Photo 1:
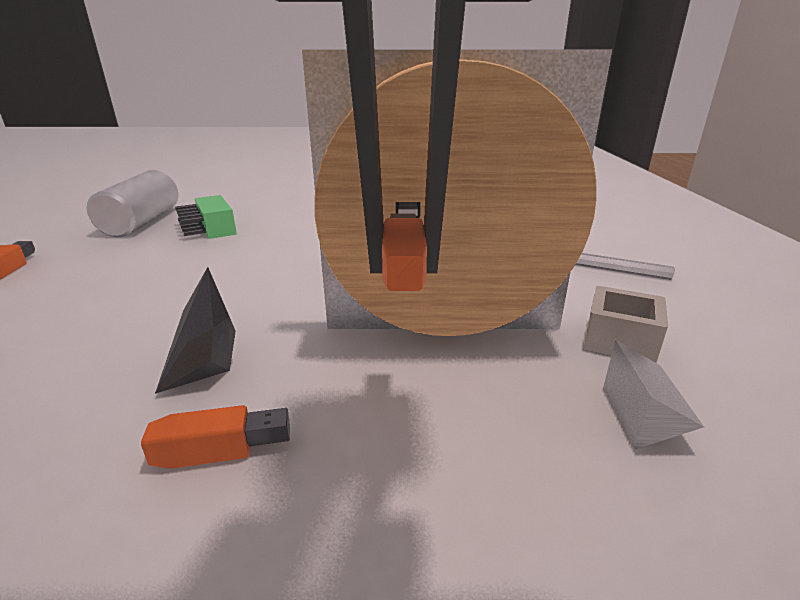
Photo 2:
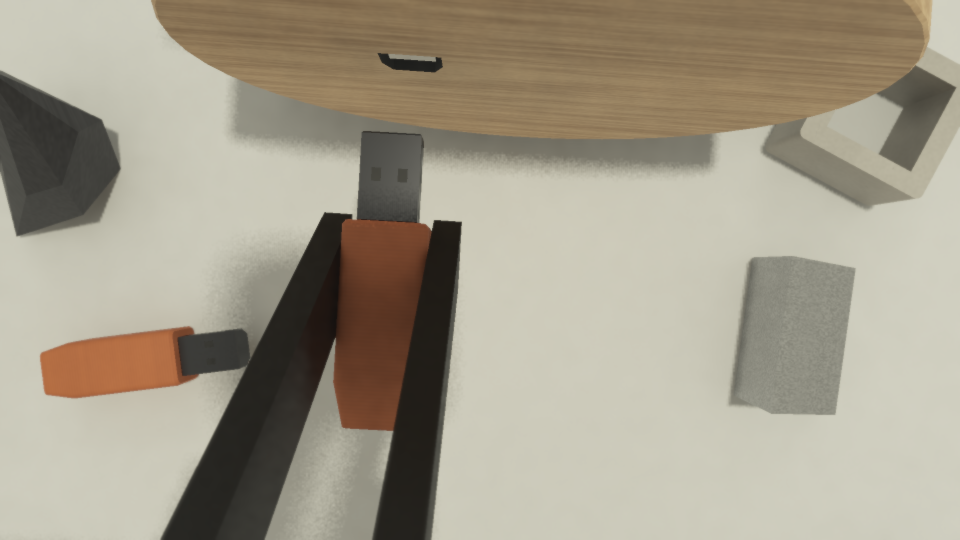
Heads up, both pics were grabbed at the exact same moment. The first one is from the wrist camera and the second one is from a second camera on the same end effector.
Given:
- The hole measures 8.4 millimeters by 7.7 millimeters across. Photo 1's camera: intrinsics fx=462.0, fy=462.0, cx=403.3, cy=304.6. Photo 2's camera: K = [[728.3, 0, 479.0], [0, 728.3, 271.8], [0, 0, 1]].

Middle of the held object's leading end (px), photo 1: (402, 224)
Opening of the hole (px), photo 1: (408, 213)
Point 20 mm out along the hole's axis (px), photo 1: (408, 233)
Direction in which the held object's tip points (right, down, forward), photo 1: [-0.01, -0.46, 0.89]
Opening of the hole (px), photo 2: (411, 63)
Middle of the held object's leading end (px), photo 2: (394, 137)
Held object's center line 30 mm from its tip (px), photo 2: (382, 354)
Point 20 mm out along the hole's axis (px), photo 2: (401, 209)
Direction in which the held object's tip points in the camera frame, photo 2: [0.06, -1.00, 0.01]
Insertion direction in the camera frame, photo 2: [0.07, -1.00, -0.01]
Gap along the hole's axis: 10.1 mm
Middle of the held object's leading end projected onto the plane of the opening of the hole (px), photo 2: (399, 63)
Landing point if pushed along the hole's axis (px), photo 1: (403, 215)
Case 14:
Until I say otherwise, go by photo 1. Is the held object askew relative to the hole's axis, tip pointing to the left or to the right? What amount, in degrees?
Left, 0.8 deg
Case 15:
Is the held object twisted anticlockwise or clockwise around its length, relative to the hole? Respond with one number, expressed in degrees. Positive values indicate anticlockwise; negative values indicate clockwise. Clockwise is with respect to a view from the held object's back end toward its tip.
0.0
